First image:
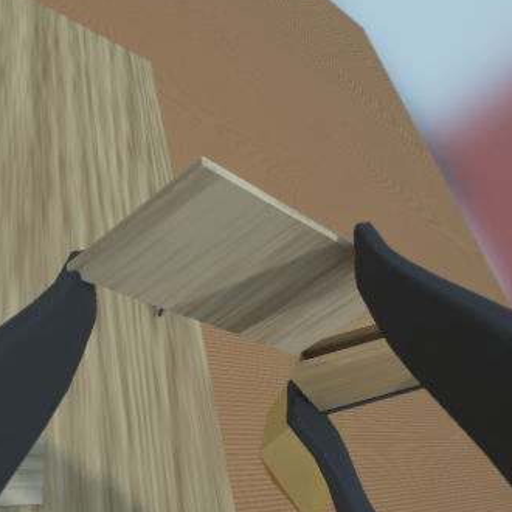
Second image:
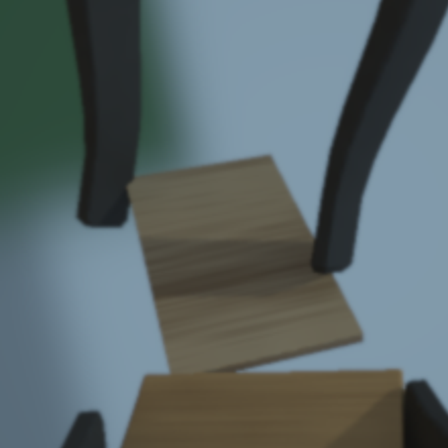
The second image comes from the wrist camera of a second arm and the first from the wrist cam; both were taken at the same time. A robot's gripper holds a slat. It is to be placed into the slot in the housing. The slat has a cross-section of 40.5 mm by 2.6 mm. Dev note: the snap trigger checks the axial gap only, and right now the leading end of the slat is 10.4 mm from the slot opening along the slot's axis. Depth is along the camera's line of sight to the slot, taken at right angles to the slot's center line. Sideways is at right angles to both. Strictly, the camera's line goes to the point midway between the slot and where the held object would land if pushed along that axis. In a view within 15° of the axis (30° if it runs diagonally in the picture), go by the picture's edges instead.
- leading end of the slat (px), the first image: (350, 316)
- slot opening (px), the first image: (367, 334)
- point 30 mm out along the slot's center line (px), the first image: (341, 288)
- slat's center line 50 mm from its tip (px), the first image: (225, 260)
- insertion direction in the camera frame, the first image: [0.29, 0.65, 0.70]
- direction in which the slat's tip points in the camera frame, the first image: [0.62, 0.47, 0.63]
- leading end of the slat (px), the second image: (271, 360)
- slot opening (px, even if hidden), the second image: (274, 393)
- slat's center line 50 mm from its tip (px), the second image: (220, 224)
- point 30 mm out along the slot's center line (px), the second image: (290, 290)
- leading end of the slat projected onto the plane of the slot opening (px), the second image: (264, 398)
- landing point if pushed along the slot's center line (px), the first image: (358, 331)
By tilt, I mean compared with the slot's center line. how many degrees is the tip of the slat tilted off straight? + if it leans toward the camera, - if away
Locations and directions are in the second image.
+4°
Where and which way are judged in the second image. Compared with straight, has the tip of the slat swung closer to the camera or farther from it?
closer
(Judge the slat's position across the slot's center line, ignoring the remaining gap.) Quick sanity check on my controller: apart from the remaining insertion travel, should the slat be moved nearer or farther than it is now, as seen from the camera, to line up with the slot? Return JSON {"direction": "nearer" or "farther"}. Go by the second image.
{"direction": "nearer"}
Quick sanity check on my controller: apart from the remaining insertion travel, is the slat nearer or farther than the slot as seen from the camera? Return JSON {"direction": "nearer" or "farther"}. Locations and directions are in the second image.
{"direction": "farther"}
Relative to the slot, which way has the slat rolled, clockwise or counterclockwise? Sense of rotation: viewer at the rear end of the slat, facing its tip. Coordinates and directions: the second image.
counterclockwise
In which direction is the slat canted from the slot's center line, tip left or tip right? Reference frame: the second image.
right
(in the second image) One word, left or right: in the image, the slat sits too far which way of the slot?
left
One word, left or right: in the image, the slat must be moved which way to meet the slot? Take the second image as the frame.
right
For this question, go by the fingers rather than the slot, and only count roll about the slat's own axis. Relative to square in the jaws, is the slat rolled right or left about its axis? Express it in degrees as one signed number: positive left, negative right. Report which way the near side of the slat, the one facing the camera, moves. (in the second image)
-7
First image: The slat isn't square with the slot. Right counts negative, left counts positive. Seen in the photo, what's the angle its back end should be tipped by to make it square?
-21°
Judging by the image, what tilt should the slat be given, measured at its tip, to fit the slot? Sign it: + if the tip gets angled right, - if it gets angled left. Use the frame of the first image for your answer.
-21°
